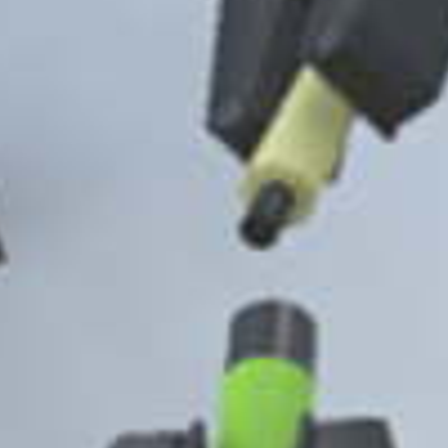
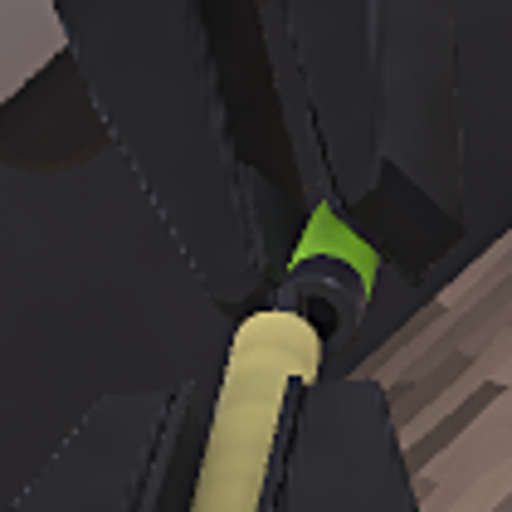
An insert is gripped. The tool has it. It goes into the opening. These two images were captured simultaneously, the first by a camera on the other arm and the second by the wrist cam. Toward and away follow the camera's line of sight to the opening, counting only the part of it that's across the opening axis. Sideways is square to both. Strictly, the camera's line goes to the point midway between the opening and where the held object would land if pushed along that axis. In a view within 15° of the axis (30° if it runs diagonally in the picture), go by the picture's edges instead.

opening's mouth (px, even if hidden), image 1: (274, 327)
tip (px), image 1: (257, 233)
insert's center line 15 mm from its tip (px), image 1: (299, 153)
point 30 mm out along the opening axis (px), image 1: (294, 116)
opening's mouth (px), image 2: (314, 319)
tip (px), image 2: (286, 305)
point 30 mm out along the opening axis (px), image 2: (270, 433)
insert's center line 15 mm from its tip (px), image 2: (264, 404)
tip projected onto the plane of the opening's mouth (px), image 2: (298, 278)
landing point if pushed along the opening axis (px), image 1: (250, 299)
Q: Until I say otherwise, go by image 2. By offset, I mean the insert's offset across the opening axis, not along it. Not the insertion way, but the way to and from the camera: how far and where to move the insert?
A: 3.0 mm farther from the camera
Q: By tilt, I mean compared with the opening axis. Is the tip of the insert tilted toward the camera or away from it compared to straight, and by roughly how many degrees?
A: Toward the camera, 13.9°
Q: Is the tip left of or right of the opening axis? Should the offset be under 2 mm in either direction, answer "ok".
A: left
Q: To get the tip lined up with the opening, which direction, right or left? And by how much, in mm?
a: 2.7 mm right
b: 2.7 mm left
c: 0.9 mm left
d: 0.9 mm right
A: a
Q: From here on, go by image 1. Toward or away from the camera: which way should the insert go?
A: Away from the camera
